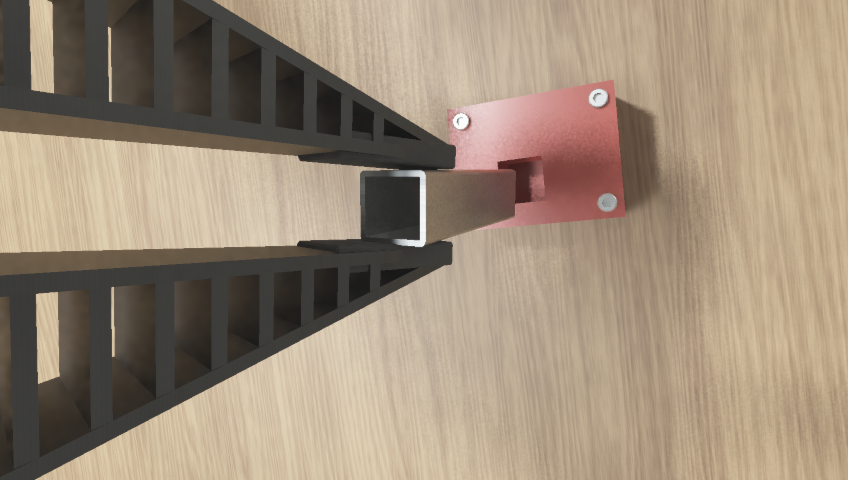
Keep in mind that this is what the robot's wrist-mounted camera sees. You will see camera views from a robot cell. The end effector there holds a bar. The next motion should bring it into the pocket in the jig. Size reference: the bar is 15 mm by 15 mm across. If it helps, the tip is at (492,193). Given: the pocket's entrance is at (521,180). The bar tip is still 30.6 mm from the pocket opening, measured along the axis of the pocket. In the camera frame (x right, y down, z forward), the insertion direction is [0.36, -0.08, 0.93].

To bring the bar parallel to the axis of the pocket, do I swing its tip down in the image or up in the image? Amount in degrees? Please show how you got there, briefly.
Tip at (492,193)
50 mm back along its center line: (423,203)
If it were straight, that would be at (439,193)
The difference has a component of 9.7 px down in the image
At about 4.43 px/mm, that's 9.7 / 4.43 = 2.2 mm
Its tail end leans asin(2.2 / 50) = 3° that way, so its tip points up in the image
=> down, 3°
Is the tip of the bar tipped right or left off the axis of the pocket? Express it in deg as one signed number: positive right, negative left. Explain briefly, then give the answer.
Tip at (492,193)
50 mm back along its center line: (423,203)
If it were straight, that would be at (439,193)
The difference has a component of 16.1 px left
At about 4.15 px/mm, that's 16.1 / 4.15 = 3.9 mm
Its tail end leans asin(3.9 / 50) = 4° that way, so its tip points right
=> +4
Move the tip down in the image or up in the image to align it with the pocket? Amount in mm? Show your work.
Tip at (492,193), pocket at (521,180)
Gap along the axis ≈ 30.6 mm
Pushed straight in, it lands at (511,193)
Its miss has a component of 12.8 px down in the image
Scale that way ≈ 2.73 px/mm
Offset = 12.8 / 2.73 = 4.7 mm
=> up, 4.7 mm
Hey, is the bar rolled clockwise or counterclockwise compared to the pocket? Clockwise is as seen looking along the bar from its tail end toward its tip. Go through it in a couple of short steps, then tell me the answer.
Across its tip, its midline runs from (491,217) to (492,169)
Matched to the pocket, that would run from (494,217) to (489,169)
So it's rolled about 8° clockwise
=> clockwise
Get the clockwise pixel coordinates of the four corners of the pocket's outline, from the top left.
(497,161), (541,155), (545,200), (501,205)
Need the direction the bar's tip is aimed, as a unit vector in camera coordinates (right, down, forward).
[0.43, -0.12, 0.89]
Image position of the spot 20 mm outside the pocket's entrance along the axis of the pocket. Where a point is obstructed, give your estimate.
(510,179)
